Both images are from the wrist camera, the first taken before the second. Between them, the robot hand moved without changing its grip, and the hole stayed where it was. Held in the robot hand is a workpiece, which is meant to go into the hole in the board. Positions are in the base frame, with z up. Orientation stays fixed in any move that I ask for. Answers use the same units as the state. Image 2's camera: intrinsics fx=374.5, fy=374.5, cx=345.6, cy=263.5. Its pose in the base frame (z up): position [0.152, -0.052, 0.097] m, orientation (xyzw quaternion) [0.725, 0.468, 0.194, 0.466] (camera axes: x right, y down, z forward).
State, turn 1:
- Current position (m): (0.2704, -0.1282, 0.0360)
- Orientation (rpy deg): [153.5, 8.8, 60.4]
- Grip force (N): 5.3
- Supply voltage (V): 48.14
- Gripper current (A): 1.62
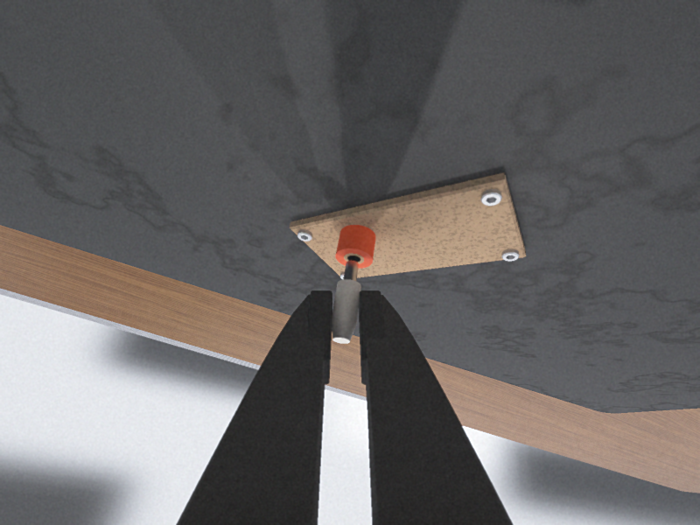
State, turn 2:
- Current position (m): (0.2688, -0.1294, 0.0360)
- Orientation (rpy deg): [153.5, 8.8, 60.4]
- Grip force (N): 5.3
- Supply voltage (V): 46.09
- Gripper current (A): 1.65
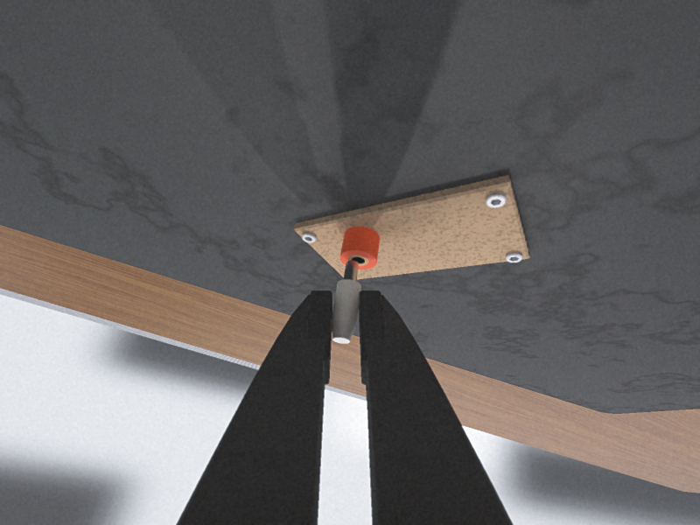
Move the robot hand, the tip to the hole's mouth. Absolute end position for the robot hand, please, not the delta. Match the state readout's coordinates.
(0.2698, -0.1273, 0.0348)
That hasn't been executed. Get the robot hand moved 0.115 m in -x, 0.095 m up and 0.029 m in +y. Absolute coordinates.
(0.1538, -0.1004, 0.1310)
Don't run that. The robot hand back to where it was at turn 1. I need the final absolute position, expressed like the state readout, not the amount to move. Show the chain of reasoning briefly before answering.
Now at (0.2688, -0.1294, 0.0360)
Move by (0.0016, 0.0012, 0.0000)
x: 0.2688 + 0.0016 = 0.2704
y: -0.1294 + 0.0012 = -0.1282
z: 0.0360 + 0.0000 = 0.0360
=> (0.2704, -0.1282, 0.0360)
